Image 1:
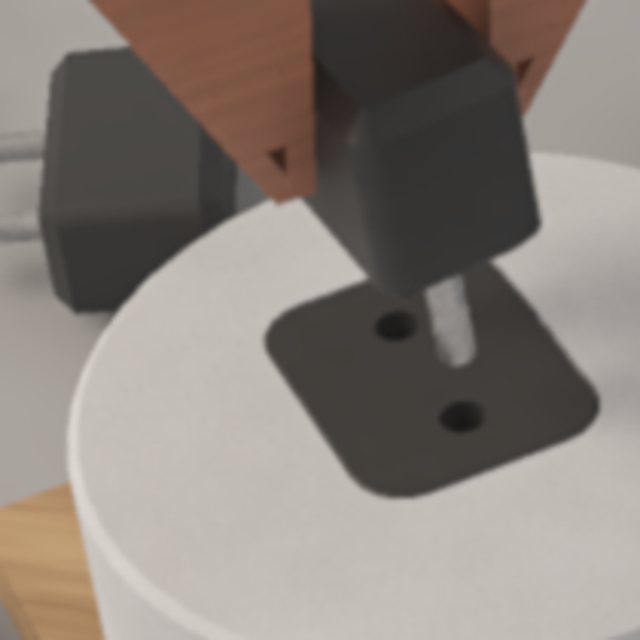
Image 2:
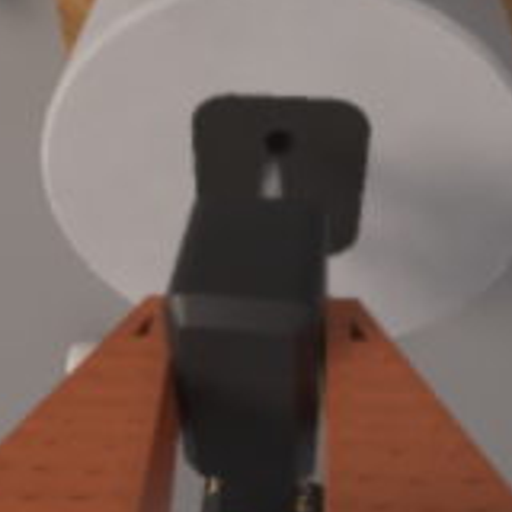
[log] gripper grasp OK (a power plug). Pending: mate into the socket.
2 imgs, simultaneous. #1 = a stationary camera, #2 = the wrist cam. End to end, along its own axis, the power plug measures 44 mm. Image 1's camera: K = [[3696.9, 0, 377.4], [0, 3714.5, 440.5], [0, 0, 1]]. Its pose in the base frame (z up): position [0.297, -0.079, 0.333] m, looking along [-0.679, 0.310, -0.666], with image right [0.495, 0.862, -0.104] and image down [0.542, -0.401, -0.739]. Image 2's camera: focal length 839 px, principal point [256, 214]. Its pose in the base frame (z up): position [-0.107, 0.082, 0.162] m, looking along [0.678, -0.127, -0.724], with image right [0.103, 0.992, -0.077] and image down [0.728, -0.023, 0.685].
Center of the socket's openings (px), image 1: [429, 370]
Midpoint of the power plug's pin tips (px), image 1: [422, 314]
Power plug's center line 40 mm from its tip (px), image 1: [362, 37]
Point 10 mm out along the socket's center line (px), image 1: [421, 306]
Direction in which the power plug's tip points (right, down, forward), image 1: [0.17, 0.74, 0.64]
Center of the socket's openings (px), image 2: [279, 182]
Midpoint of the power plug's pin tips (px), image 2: [277, 211]
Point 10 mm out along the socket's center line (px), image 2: [275, 219]
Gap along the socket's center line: 0.0083 m
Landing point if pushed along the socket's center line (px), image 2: [279, 181]
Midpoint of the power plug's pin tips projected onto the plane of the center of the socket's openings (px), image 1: [428, 368]

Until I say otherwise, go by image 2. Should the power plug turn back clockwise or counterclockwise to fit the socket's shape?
clockwise

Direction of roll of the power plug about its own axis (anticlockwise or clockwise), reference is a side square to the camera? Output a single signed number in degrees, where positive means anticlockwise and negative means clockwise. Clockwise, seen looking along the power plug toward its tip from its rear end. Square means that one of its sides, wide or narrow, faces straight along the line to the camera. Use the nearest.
8

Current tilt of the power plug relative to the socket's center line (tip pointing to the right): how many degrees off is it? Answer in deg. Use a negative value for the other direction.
3

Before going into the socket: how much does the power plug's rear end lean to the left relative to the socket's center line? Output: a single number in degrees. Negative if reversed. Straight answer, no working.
3

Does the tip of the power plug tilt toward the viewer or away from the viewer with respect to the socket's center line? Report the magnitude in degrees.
Away, 2°

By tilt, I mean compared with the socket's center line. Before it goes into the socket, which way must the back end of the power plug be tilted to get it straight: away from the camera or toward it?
The back end must be tilted 2° away from the camera.
